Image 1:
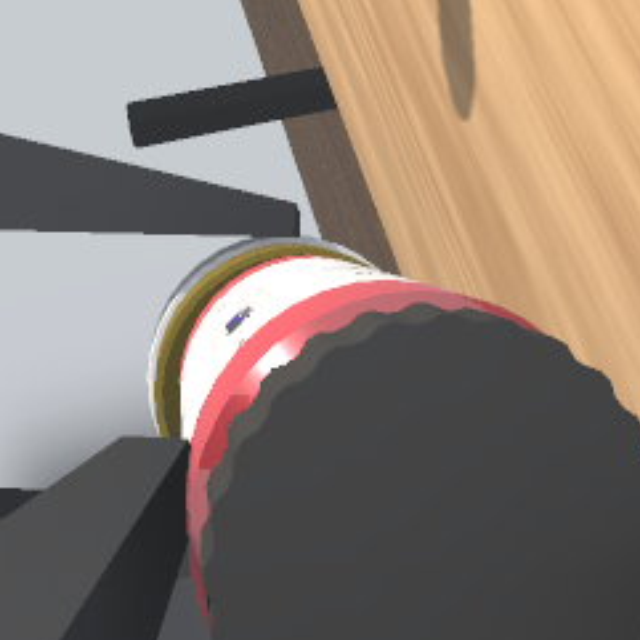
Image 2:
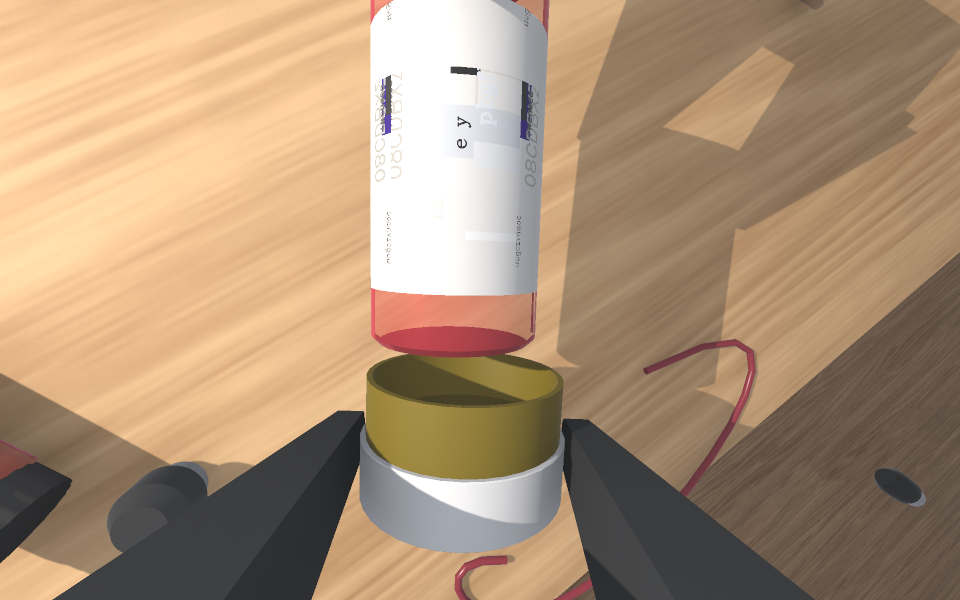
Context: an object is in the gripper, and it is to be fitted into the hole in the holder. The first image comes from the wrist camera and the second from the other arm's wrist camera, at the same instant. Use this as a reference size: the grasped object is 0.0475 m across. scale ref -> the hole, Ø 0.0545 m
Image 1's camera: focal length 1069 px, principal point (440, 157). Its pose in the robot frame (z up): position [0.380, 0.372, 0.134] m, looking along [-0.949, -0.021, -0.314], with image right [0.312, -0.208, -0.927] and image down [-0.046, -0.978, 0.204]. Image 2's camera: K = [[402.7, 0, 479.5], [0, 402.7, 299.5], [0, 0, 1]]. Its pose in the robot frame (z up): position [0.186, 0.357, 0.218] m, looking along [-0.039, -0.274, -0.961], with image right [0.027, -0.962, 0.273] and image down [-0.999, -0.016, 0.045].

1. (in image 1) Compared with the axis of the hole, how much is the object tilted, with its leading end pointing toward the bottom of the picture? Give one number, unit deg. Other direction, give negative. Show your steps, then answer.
Leading end at (303, 376)
50 mm back along its center line: (343, 424)
If it were straight, that would be at (344, 430)
The difference has a component of 6.1 px toward the top of the picture
At about 6.67 px/mm, that's 6.1 / 6.67 = 0.9 mm
Its back end leans asin(0.9 / 50) = 1° that way, so its leading end points toward the bottom of the picture
So: 1

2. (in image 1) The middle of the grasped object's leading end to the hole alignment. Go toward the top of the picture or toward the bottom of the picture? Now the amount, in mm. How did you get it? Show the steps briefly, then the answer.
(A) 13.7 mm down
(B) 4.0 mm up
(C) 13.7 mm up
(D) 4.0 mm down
Leading end at (303, 376), hole at (298, 387)
Gap along the axis ≈ 10.1 mm
Pushed straight in, it lands at (297, 367)
Its miss has a component of 19.7 px toward the top of the picture
Scale that way ≈ 4.9 px/mm
Offset = 19.7 / 4.9 = 4.0 mm
So: D

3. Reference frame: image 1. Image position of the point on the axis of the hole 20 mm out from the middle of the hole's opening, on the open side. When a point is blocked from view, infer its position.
(311, 406)

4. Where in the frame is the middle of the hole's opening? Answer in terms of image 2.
(466, 372)

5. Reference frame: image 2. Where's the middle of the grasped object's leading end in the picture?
(453, 339)

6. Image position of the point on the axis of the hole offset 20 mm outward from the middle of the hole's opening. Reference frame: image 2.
(468, 306)

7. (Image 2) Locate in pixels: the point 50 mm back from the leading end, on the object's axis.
(457, 165)

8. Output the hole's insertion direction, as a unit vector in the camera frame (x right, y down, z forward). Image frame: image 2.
[-0.05, 0.99, 0.10]

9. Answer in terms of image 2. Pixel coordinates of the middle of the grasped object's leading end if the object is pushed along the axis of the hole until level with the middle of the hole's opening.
(452, 372)
